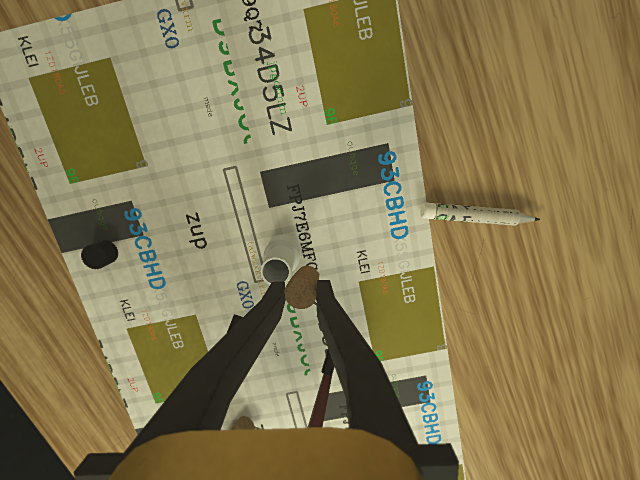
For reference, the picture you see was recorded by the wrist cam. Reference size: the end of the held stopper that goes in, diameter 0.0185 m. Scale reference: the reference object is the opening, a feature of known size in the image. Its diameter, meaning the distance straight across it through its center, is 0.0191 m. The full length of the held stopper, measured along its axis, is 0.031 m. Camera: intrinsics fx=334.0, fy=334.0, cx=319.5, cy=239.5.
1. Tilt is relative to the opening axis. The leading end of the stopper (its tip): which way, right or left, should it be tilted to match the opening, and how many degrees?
Left, 6°

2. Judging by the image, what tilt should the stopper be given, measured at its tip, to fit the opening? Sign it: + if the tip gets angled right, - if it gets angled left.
-6°

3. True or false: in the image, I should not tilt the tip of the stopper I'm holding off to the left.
False

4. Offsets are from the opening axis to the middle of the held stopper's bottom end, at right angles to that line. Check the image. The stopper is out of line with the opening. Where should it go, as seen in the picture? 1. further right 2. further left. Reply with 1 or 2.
2

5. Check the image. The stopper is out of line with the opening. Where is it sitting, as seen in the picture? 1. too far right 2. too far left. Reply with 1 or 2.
1

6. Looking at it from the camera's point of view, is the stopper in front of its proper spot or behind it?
front

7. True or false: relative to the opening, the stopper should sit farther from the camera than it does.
True

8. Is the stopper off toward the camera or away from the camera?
toward the camera
